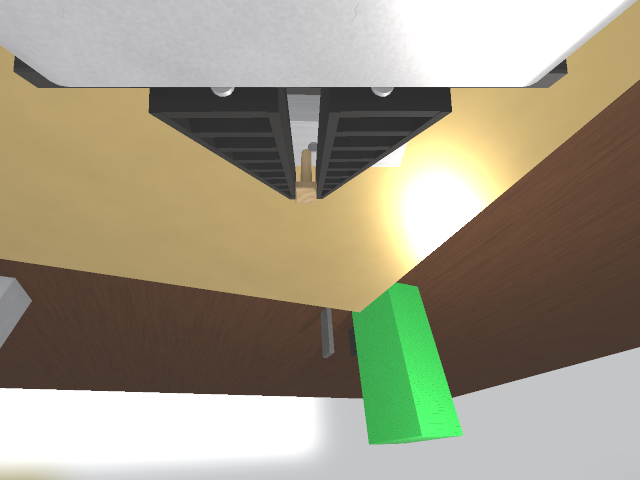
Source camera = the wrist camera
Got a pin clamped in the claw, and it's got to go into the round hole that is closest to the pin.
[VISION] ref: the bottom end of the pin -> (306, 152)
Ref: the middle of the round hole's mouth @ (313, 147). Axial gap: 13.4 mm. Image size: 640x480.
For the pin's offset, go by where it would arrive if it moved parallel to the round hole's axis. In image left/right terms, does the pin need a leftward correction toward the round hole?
No
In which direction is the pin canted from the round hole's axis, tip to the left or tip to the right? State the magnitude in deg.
1.3° right
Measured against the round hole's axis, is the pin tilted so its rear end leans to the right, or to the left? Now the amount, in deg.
1.3° left
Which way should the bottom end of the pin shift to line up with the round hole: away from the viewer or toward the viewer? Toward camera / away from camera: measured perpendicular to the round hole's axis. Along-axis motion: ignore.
Away
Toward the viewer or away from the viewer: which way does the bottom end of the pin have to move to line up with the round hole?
Away
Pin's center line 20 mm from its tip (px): (306, 172)
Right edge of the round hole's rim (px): (318, 147)
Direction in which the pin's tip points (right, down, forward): [-0.03, -0.77, 0.63]
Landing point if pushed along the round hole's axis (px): (306, 141)
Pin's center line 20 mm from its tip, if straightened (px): (307, 172)
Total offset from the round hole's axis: 7 mm
